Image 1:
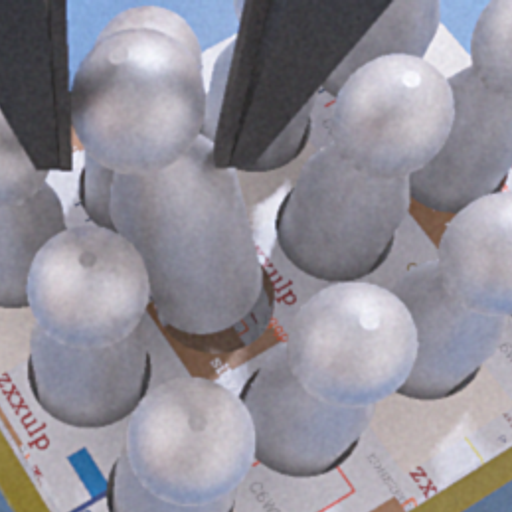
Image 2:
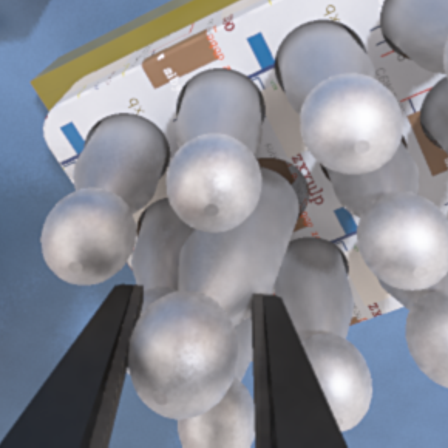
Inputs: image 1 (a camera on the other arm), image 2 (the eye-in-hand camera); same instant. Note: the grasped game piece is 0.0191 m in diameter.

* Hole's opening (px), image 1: x=214, y=296
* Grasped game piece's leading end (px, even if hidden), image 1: x=207, y=285
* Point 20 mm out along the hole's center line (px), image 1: x=231, y=241
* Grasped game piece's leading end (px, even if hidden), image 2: x=261, y=202
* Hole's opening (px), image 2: x=267, y=194
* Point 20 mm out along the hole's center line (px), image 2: x=272, y=247
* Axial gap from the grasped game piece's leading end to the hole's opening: 4 mm
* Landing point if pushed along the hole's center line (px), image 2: x=260, y=193
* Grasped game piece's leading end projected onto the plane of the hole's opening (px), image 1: x=204, y=295
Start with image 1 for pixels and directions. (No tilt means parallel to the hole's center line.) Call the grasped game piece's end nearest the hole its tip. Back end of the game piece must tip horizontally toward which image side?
Right
